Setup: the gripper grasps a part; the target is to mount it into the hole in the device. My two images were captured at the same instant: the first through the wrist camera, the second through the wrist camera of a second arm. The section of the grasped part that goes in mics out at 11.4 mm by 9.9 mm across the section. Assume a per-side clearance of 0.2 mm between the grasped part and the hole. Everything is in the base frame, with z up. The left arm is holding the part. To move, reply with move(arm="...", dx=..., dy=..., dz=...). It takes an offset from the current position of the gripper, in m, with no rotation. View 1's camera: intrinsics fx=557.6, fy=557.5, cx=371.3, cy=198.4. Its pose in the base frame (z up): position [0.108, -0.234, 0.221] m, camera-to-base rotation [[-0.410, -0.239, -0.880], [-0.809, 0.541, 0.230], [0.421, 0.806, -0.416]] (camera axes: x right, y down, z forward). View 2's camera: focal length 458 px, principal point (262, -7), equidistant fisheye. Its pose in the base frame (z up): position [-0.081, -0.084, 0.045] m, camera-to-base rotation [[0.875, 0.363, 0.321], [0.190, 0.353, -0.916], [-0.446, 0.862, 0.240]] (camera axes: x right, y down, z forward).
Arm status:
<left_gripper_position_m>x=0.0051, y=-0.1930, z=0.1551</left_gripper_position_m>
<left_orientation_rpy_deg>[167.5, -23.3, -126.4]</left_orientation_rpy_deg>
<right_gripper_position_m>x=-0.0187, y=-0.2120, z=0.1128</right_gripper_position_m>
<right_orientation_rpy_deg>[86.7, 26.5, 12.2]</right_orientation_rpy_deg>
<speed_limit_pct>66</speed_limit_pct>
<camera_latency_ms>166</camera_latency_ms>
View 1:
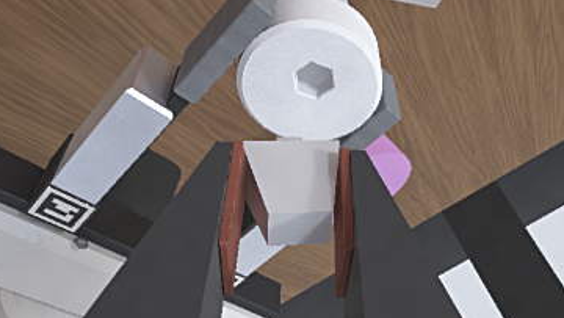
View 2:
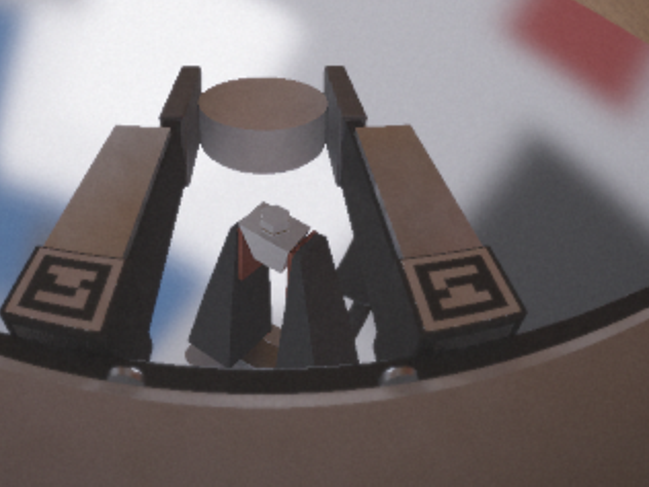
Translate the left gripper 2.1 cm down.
move(arm="left", dx=0.0000, dy=0.0000, dz=-0.0210)
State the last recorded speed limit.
66%
